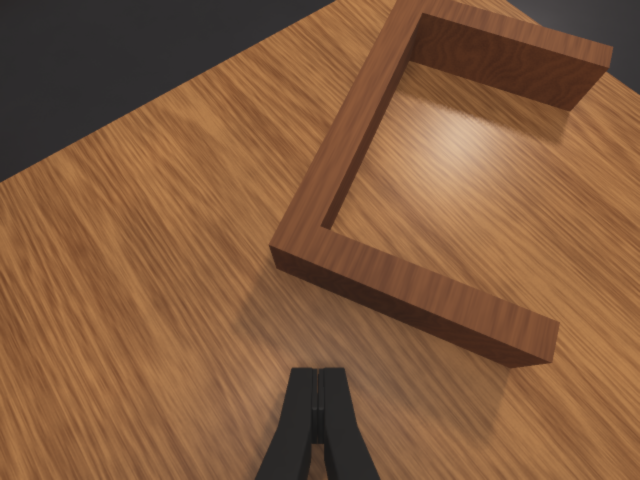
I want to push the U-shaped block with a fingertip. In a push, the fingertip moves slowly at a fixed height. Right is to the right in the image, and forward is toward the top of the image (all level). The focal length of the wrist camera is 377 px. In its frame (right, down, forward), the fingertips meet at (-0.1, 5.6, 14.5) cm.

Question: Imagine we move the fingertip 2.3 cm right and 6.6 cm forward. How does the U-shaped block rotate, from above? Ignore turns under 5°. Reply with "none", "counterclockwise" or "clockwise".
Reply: none
